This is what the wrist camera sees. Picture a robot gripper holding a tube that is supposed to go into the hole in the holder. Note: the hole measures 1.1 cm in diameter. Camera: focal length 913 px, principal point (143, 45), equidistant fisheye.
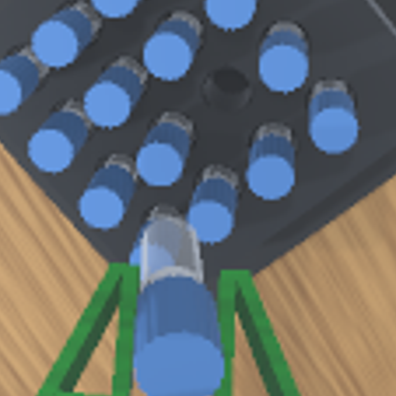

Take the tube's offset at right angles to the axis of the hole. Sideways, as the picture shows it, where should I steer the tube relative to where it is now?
Further right
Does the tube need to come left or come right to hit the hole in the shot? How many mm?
Right, 2 mm
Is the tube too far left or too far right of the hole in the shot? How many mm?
Left, 2 mm
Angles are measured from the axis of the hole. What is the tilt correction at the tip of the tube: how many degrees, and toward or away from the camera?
4° toward the camera
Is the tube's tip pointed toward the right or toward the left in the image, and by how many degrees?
Toward the left, 9°
